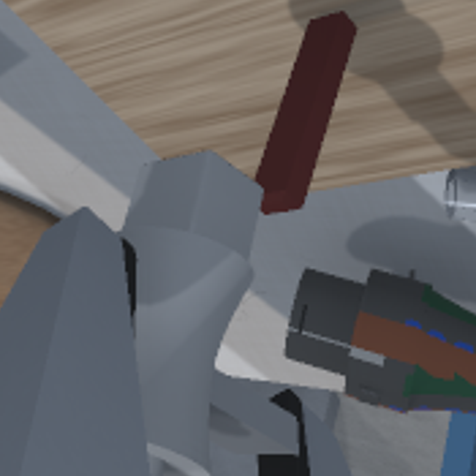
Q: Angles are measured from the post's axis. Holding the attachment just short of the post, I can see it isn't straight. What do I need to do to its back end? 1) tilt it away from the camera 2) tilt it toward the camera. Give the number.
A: 2

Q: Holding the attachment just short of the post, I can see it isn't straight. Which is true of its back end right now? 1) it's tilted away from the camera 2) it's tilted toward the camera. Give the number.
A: 1

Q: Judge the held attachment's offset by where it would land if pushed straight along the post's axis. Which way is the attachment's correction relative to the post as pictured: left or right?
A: Right

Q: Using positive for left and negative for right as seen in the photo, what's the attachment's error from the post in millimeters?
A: +7.9 mm

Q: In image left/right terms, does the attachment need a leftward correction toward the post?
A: No

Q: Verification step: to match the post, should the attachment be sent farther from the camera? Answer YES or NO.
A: YES

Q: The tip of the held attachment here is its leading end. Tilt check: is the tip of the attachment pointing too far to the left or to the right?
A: left

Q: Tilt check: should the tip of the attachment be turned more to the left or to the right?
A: right

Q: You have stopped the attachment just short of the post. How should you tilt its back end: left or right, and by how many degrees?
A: Left, 6°
